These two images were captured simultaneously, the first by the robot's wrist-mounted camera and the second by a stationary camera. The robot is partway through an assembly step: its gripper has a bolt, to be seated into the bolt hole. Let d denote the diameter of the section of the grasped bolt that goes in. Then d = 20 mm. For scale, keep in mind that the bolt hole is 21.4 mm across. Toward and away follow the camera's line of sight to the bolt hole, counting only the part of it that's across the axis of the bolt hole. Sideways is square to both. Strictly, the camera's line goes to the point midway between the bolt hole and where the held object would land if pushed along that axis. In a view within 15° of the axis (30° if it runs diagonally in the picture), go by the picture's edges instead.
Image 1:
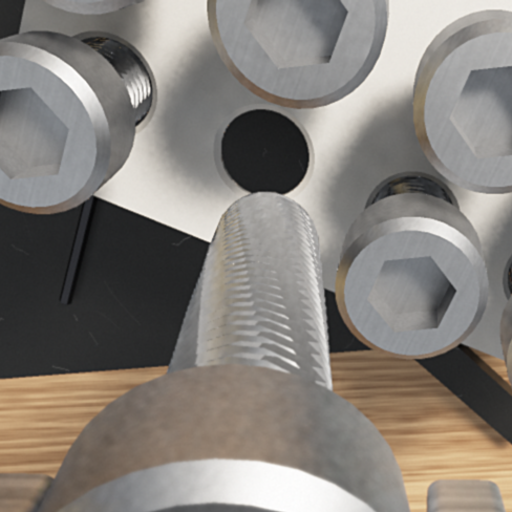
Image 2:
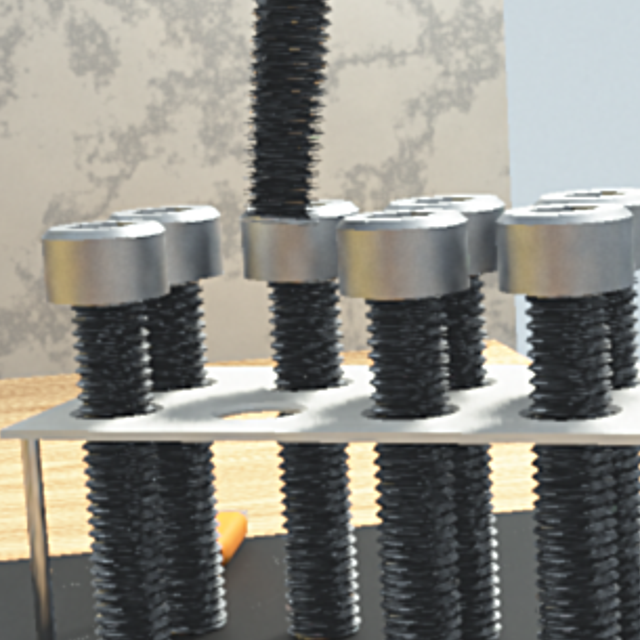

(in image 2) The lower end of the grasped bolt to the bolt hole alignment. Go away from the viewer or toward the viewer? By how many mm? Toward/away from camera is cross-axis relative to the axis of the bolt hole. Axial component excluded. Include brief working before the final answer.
Image 2: tip at (279, 223), bolt hole at (259, 410)
Image 1: tip at (267, 240), bolt hole at (264, 156)
Let g be the gap along the axis, d the offset away from image 2's camera, and s the offset to the right in image 2
s ≈ 7.7 mm
In image 2 it looks 44.7 mm out along the axis: 0.98 g + 0.17 d = 44.7
In image 1 it looks 13.3 mm out along the axis: 0.29 g - 0.82 d - 0.5 s = 13.3
Solving: g = 46.4 mm, d = -4.5 mm
Final answer: away, 4.5 mm
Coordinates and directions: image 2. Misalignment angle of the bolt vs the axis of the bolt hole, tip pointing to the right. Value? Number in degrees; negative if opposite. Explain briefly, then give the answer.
Tip at (279, 223)
50 mm back along its center line: (291, 13)
If it were straight, that would be at (266, 12)
The difference has a component of 25.8 px to the right
At about 4.21 px/mm, that's 25.8 / 4.21 = 6.1 mm
Its rear end leans asin(6.1 / 50) = 7° that way, so its tip points to the left
Final answer: -7
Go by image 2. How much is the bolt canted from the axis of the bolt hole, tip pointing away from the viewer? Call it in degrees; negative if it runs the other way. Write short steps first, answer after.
If it were straight, the bolt would be seen about 85° from end-on
It's seen about 90° from end-on
Its rear end leans 90 - 85 = 5° away from the viewer, so its tip points toward the viewer
Final answer: -5
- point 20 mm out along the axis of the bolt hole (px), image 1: (250, 179)
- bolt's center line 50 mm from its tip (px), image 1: (257, 332)
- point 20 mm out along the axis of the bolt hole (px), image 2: (254, 330)
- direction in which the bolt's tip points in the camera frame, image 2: [-0.06, 0.99, 0.09]
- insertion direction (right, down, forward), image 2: [0.07, 0.98, 0.18]
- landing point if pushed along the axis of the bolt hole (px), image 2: (290, 412)
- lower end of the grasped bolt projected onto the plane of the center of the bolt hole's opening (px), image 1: (296, 175)
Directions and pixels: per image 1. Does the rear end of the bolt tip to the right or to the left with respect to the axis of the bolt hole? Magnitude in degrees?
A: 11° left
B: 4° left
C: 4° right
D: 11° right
C
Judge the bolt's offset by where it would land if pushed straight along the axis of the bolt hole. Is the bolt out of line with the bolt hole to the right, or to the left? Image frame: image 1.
right
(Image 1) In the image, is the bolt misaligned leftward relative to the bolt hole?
No
